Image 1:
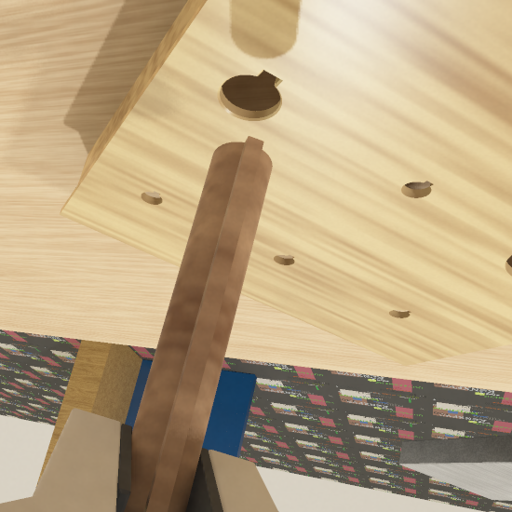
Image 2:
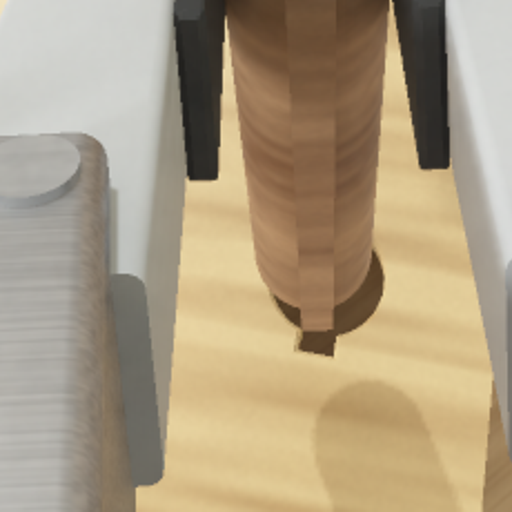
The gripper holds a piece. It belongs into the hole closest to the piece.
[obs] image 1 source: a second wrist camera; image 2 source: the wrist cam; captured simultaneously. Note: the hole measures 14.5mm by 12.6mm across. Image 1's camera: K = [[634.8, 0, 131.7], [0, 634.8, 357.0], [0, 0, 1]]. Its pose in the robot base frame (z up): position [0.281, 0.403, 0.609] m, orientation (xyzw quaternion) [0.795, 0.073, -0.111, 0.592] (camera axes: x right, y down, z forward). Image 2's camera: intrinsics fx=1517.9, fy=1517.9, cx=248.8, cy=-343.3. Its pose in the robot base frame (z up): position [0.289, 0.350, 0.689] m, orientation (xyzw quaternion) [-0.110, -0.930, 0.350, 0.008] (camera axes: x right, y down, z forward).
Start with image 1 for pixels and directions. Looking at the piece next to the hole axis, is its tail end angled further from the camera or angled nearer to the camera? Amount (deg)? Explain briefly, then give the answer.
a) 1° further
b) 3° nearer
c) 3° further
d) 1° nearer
Tip at x=242, y=162
50 mm back along its center line: x=176, y=403
If it were straight, that would be at x=179, y=407
The difference has a component of 3.0 px nearer to the camera
At about 1.3 px/mm, that's 3.0 / 1.3 = 2.3 mm
Its tail end leans asin(2.3 / 50) = 3° that way, so its tip points further from the camera
So: b
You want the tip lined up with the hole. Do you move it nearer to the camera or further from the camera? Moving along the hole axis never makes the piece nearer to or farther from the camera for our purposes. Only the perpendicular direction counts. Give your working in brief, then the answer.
Image 1: tip at x=242, y=162, hole at x=249, y=99
Image 2: tip at x=312, y=248, hole at x=327, y=275
Let g be the gap along the axis, d the offset away from image 1's camera, and s the offset to the right in image 1
s ≈ 1.8 mm
In image 1 it looks 11.3 mm out along the axis: 0.77 g + 0.64 d - 0.01 s = 11.3
In image 2 it looks 2.6 mm out along the axis: 0.32 g + 0.93 d - 0.16 s = 2.6
Solving: g = 17.0 mm, d = -2.7 mm
So: Further
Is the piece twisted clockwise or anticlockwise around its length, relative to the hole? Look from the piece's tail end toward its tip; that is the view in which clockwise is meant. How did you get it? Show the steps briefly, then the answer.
Across its tip, its midline runs from x=213, y=152 to x=270, y=172
Matched to the hole, that would run from x=216, y=148 to x=266, y=176
So it's rolled about 13° anticlockwise
So: Anticlockwise
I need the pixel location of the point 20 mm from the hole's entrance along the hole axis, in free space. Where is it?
x=227, y=181
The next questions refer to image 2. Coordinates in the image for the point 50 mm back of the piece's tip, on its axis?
x=307, y=36
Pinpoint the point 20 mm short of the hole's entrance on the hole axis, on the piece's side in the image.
x=322, y=206
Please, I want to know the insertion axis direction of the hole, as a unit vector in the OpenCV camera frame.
[0.06, 0.65, 0.75]
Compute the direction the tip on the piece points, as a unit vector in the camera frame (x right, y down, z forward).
[0.04, 0.62, 0.78]
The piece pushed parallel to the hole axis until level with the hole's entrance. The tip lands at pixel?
x=317, y=304
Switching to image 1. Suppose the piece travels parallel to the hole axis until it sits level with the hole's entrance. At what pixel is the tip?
x=260, y=91
